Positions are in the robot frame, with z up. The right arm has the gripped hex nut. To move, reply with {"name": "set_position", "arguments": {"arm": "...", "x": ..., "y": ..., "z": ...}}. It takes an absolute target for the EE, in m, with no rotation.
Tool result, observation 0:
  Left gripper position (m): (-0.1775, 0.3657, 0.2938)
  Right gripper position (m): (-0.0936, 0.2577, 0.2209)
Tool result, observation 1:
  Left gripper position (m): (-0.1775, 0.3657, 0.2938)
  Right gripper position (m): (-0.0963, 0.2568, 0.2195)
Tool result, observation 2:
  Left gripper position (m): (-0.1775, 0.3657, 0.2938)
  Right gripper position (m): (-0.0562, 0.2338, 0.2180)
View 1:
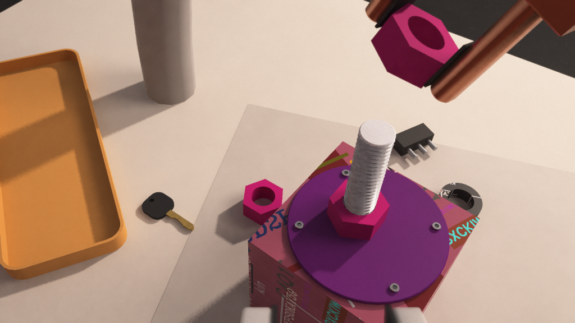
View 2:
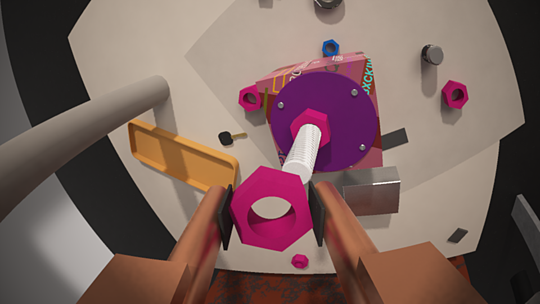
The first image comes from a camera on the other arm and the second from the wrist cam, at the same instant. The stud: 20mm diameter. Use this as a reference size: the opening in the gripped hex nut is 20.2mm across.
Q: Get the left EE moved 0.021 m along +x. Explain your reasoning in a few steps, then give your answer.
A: Now at (-0.1775, 0.3657, 0.2938)
Move by (0.0210, 0.0000, 0.0000)
x: -0.1775 + 0.0210 = -0.1565
y: 0.3657 + 0.0000 = 0.3657
z: 0.2938 + 0.0000 = 0.2938
Final answer: {"name": "set_position", "arguments": {"arm": "left", "x": -0.1565, "y": 0.3657, "z": 0.2938}}
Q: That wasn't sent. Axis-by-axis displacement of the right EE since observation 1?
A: (0.0401, -0.0230, -0.0015)
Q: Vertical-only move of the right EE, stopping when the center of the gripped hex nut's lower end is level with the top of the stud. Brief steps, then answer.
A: Now at (-0.0562, 0.2338, 0.2180)
Move by (0.0000, 0.0000, -0.0403)
x: -0.0562 + 0.0000 = -0.0562
y: 0.2338 + 0.0000 = 0.2338
z: 0.2180 - 0.0403 = 0.1777
Final answer: {"name": "set_position", "arguments": {"arm": "right", "x": -0.0562, "y": 0.2338, "z": 0.1777}}
